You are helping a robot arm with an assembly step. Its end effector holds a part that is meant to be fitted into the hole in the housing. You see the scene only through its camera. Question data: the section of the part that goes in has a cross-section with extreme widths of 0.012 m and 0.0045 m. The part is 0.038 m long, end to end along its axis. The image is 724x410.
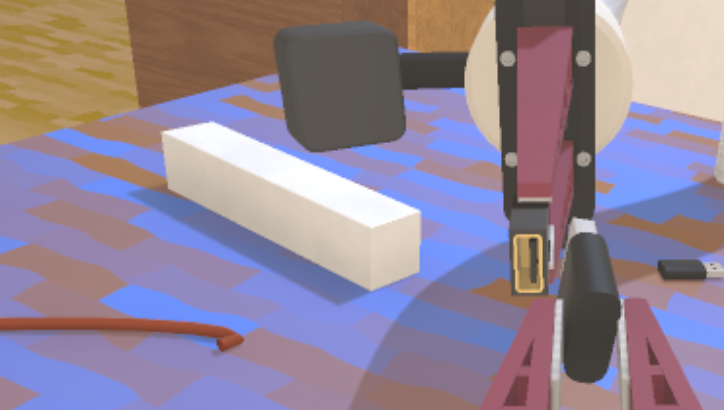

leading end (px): (577, 247)
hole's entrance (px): (528, 263)
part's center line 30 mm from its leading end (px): (589, 317)
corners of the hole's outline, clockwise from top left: (516, 237), (539, 237), (540, 289), (518, 289)
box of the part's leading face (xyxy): [560, 217, 595, 276]
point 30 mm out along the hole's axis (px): (522, 328)
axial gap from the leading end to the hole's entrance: 15.9 mm
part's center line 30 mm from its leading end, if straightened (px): (578, 317)
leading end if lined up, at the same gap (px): (525, 295)
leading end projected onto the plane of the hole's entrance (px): (577, 218)
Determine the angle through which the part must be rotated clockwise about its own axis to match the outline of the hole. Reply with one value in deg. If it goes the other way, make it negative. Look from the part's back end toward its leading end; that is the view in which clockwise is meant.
-11
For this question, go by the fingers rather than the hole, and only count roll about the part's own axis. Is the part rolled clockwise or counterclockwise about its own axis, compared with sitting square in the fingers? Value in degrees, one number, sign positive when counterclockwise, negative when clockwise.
-12
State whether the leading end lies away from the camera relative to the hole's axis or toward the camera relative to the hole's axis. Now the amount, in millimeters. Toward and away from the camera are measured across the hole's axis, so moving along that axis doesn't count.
toward, 11.0 mm
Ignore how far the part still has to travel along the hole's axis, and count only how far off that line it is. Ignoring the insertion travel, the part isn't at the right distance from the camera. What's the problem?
It's too close to the camera.
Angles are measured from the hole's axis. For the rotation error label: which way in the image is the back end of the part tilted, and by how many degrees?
Right, 3°
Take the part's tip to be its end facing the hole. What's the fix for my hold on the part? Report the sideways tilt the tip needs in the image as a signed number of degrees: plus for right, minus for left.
3°
